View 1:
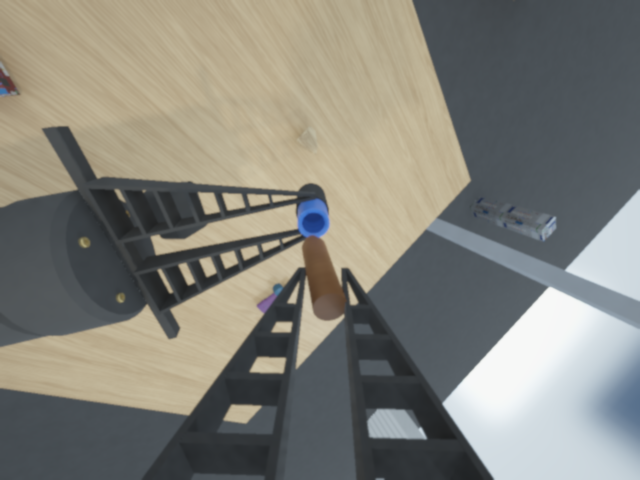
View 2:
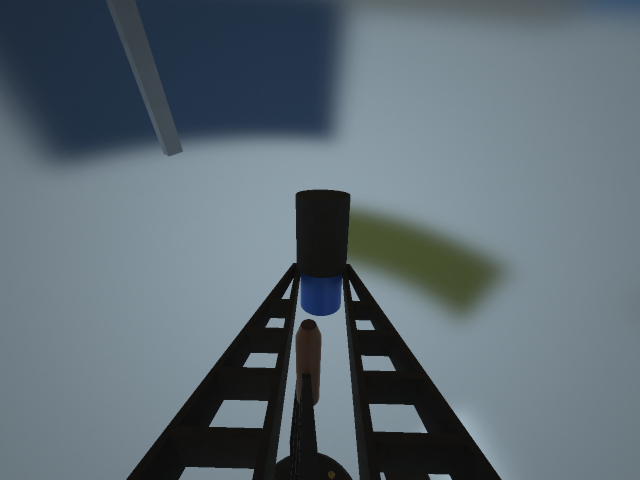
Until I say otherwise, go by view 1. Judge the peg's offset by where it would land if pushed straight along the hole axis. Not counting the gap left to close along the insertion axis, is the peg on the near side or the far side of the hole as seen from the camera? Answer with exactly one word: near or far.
far
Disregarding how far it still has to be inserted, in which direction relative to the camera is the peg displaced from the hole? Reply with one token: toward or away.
away
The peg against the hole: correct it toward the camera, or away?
toward the camera
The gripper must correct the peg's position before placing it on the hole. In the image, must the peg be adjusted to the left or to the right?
To the right
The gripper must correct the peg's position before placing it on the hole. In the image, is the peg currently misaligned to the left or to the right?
To the left
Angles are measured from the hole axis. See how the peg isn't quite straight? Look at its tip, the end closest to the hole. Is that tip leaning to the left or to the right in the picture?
Left
